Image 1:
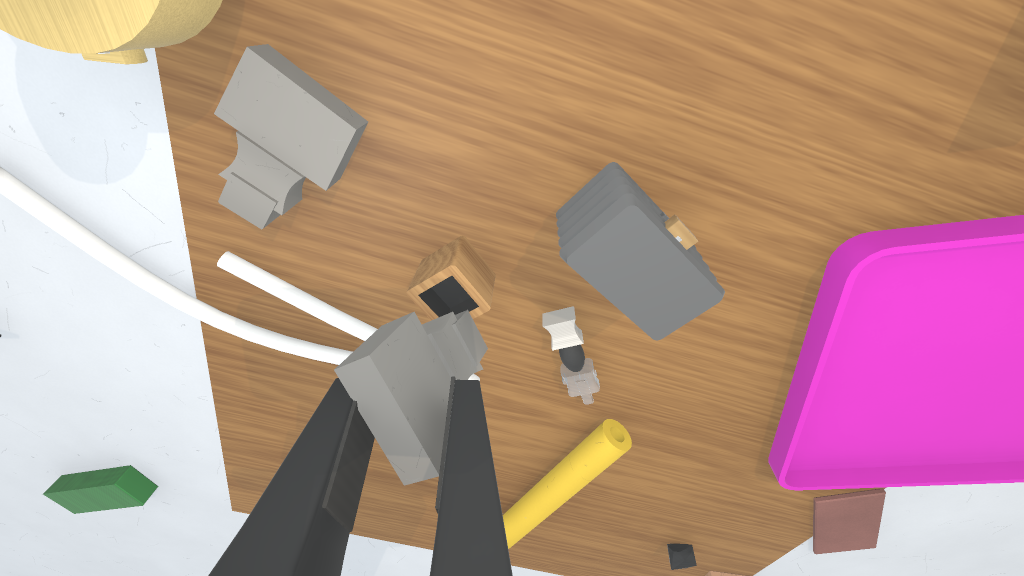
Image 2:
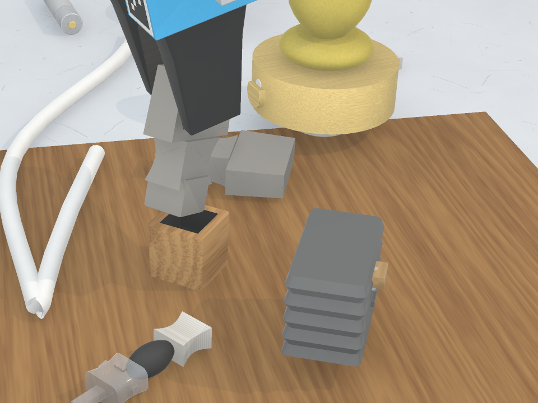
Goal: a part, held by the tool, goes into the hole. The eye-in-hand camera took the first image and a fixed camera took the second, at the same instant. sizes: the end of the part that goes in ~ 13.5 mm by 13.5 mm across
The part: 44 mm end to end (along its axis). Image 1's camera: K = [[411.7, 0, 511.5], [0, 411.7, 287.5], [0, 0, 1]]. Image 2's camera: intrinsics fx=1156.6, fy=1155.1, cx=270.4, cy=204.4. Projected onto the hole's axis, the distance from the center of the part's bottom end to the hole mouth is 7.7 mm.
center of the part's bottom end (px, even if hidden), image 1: (460, 335)
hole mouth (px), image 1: (448, 300)
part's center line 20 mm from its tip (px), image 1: (434, 366)
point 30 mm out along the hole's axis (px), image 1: (427, 370)
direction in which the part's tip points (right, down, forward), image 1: [0.22, -0.30, 0.93]
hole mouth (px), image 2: (189, 218)
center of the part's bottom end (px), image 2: (174, 208)
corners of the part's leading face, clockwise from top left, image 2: (145, 205), (168, 200), (202, 211), (180, 217)
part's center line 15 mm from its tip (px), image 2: (182, 162)
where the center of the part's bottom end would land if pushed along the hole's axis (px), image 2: (174, 230)
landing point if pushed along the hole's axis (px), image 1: (463, 320)
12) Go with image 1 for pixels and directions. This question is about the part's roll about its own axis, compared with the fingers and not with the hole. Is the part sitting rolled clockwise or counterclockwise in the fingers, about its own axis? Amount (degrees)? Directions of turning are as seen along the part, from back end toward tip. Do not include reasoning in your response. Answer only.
27° counterclockwise
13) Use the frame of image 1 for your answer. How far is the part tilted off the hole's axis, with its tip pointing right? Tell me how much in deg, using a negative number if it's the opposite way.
+14
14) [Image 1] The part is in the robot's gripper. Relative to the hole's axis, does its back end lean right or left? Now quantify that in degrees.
14° left
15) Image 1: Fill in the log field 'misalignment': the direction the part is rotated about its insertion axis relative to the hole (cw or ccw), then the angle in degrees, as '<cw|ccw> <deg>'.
cw 5
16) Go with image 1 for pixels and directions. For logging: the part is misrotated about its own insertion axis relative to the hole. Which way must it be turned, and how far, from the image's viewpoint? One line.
counterclockwise 5 degrees
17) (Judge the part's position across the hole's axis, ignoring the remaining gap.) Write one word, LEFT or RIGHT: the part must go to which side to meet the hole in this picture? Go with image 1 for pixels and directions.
LEFT
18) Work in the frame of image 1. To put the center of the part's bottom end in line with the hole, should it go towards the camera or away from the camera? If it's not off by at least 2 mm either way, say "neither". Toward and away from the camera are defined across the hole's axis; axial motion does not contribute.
towards
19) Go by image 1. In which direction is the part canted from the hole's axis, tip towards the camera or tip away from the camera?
away
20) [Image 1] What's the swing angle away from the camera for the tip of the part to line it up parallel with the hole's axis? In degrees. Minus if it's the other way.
-13
